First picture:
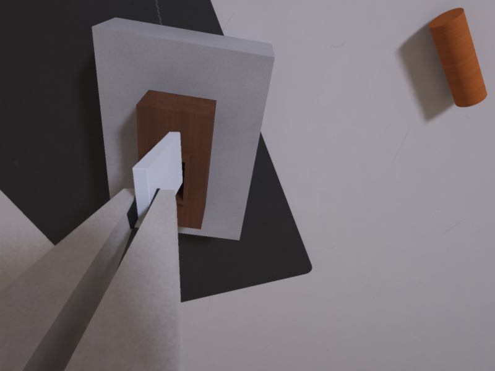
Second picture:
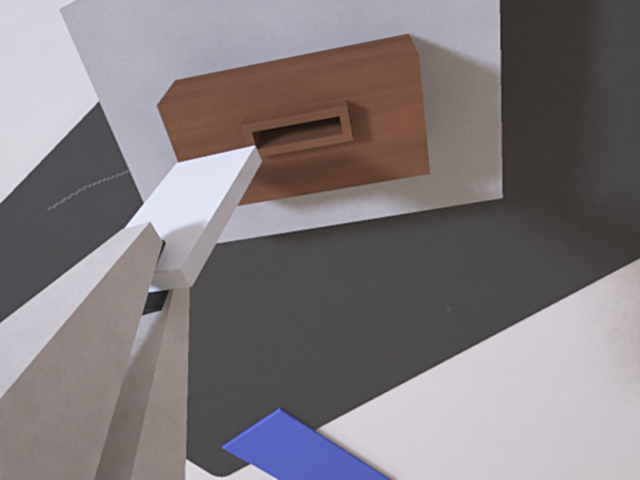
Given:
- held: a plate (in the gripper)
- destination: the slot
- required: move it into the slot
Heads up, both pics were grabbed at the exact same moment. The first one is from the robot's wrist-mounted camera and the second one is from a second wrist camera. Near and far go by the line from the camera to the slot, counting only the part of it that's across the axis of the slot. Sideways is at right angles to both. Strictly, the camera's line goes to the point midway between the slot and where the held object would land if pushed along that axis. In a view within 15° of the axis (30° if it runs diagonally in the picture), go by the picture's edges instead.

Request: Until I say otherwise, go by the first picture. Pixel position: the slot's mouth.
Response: (178, 181)

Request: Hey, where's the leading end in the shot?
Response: (176, 157)

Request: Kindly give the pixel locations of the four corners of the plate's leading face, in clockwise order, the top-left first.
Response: (169, 131), (180, 132), (182, 181), (172, 181)

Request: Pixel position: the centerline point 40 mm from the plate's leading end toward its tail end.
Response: (150, 193)

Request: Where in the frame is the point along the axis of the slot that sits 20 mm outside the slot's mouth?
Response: (170, 205)

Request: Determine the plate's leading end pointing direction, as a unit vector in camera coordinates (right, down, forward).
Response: [0.02, -0.39, 0.92]

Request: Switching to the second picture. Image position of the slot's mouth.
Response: (297, 132)

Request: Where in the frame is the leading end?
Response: (218, 162)

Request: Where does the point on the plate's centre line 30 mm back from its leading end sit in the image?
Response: (172, 229)

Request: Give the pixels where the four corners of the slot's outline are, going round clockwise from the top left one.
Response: (251, 131), (339, 115), (343, 134), (256, 149)

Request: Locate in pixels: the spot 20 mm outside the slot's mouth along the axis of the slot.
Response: (293, 165)

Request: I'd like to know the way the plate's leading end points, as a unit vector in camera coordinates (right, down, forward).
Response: [0.20, -0.61, 0.76]

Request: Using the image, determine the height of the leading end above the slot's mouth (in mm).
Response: 10 mm

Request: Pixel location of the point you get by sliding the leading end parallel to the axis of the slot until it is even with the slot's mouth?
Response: (224, 145)

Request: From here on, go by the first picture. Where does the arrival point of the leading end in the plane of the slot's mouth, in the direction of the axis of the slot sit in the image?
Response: (180, 147)

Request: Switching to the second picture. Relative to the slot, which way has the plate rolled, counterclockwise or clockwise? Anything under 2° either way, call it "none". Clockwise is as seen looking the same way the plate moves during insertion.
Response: counterclockwise

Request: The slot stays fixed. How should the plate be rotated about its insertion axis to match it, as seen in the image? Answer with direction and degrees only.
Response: clockwise 7.3 degrees

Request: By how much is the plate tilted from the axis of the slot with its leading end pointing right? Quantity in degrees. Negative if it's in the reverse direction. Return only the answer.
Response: 8.9

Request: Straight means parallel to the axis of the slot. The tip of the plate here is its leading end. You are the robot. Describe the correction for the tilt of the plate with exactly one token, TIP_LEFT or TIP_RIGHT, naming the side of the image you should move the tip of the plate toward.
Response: TIP_LEFT

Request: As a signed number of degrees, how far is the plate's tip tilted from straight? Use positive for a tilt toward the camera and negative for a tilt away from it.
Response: +7.2°

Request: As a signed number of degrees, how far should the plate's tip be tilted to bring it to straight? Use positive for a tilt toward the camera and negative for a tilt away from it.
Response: -7.2°

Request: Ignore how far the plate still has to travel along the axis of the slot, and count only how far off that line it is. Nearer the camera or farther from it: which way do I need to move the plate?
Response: Nearer the camera.

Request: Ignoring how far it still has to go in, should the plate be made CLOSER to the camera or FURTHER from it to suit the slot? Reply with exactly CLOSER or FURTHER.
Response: CLOSER

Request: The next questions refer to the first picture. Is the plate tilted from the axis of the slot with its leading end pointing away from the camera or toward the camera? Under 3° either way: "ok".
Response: away

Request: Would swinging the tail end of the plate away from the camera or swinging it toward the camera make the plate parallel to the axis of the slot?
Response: away
